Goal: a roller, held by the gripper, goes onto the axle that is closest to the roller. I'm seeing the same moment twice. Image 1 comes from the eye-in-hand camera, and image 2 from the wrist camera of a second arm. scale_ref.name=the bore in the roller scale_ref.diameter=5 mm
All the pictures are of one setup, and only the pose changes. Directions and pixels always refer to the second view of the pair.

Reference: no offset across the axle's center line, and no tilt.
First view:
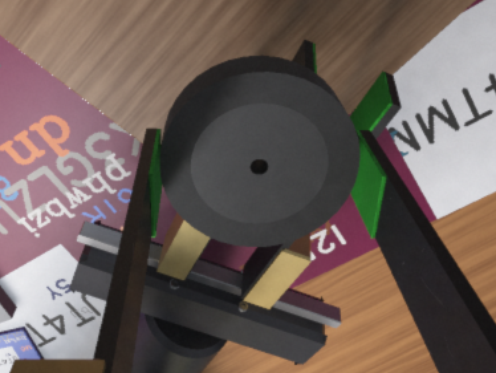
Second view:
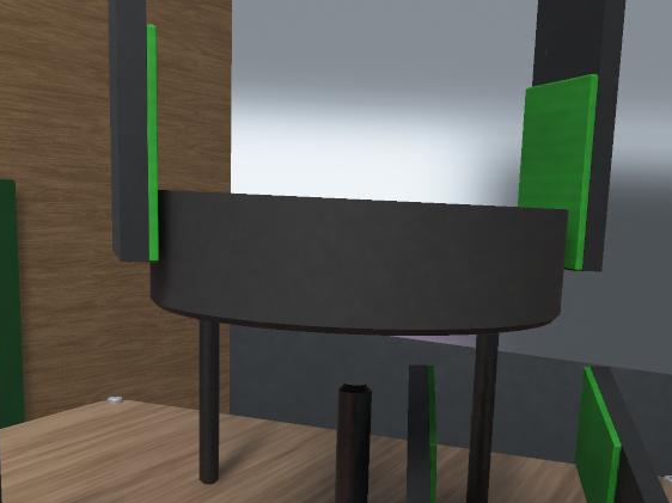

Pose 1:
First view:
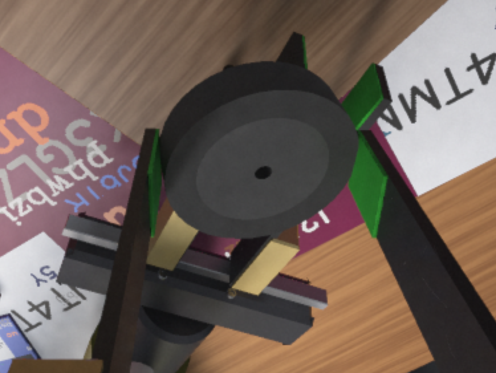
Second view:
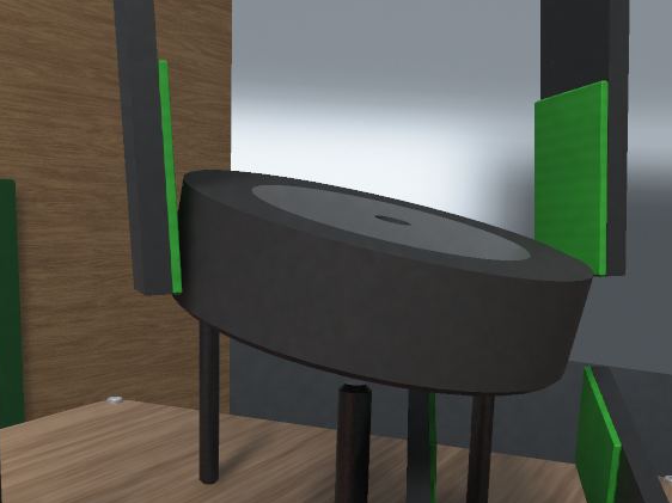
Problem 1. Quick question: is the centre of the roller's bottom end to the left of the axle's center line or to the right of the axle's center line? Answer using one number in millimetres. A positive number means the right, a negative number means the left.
1.7
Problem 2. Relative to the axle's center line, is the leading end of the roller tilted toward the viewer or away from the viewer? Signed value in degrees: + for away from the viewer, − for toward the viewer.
7
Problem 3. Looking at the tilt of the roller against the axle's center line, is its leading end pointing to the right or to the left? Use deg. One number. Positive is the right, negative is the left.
-10
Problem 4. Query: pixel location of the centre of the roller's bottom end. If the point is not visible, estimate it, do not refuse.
(369, 322)
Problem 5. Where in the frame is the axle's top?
(355, 383)
